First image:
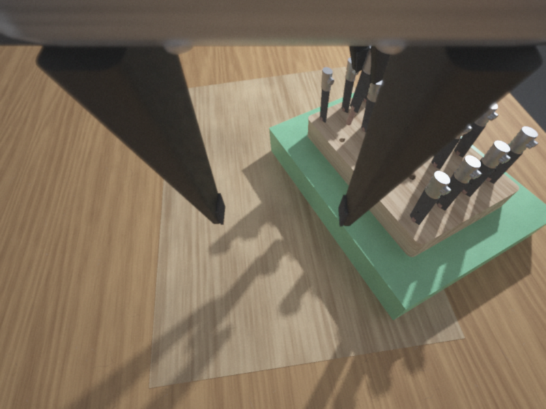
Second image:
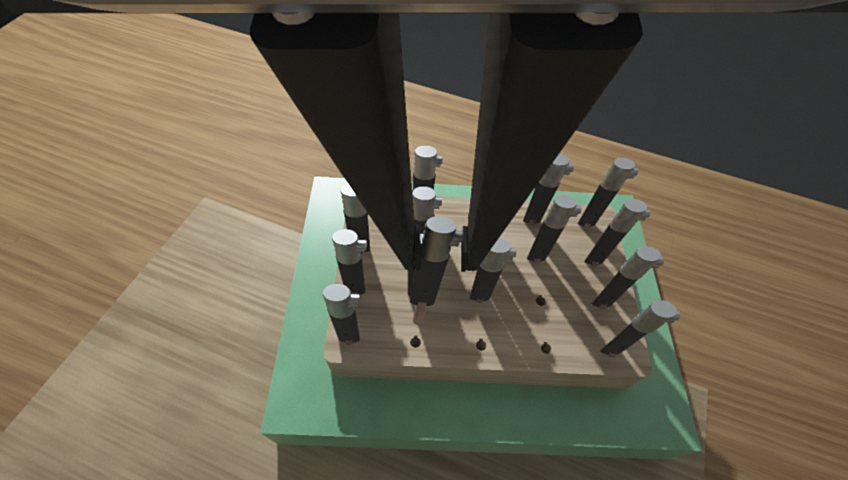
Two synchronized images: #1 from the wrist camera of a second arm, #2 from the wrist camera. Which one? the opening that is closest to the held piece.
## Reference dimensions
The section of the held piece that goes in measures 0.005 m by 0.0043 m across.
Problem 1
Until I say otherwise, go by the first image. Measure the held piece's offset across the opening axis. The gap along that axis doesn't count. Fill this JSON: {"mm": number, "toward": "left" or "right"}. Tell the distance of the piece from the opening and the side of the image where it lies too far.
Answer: {"mm": 3, "toward": "right"}
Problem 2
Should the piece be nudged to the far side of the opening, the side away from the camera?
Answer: No
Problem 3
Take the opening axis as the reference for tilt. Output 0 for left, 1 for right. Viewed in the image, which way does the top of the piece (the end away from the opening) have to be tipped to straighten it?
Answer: 0
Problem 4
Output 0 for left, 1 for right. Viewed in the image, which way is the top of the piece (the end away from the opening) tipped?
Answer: 1
